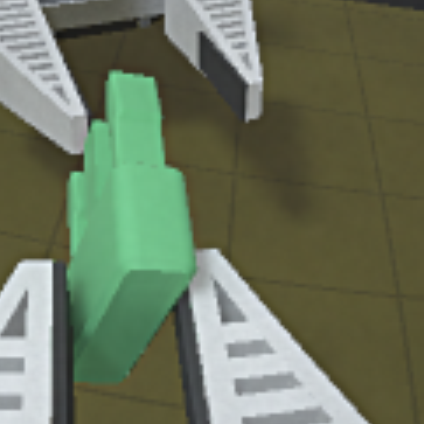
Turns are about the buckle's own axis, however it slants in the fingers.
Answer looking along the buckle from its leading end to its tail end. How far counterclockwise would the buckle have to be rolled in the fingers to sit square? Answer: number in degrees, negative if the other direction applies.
-18

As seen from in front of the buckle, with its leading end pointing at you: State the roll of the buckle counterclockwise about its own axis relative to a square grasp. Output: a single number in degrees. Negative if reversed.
18

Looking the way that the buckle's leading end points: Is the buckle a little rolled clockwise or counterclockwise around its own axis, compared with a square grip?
Clockwise
